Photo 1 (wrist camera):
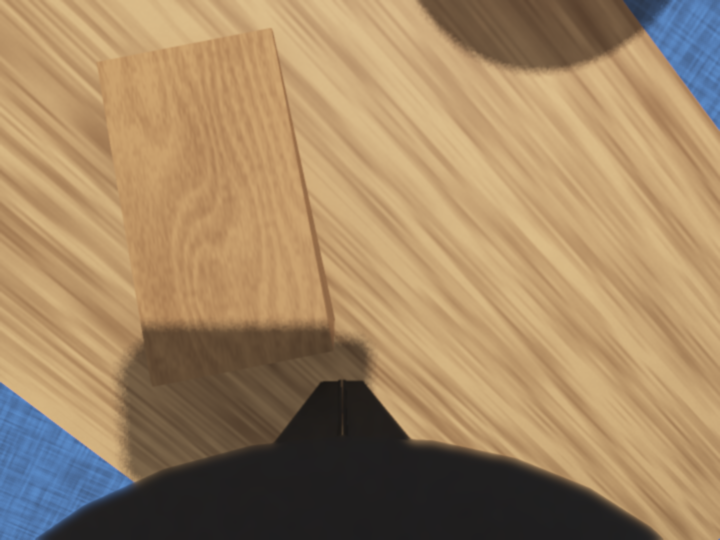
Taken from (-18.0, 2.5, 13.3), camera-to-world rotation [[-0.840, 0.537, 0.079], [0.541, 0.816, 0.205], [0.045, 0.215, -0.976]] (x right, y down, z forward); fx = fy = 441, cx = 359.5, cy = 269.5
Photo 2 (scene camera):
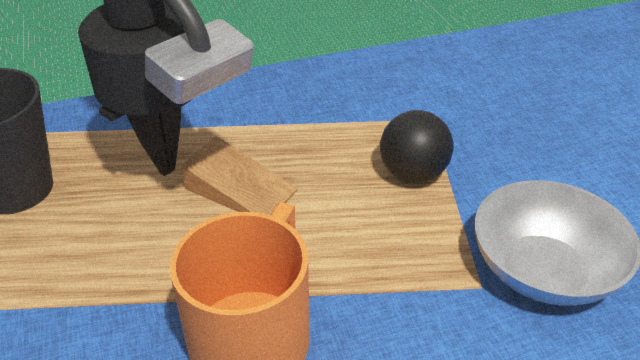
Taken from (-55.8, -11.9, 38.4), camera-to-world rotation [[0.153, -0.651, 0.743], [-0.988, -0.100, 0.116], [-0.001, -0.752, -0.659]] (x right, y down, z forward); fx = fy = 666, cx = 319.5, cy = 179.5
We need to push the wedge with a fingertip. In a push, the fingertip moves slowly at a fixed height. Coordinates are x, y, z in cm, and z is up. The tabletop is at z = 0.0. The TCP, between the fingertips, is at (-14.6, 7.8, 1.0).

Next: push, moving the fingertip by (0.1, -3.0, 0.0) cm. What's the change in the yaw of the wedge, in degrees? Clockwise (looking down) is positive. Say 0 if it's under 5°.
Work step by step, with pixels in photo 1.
The push goes from (342, 386) to (283, 308).
In photo 1, it goes mostly up.
The center of mass is at (229, 242).
The push's line passes through the center of mass.
Pushing up, through the center of mass, slides it with almost no turn.
Answer: 0

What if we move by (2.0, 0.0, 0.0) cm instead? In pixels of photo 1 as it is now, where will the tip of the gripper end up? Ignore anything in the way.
(288, 419)
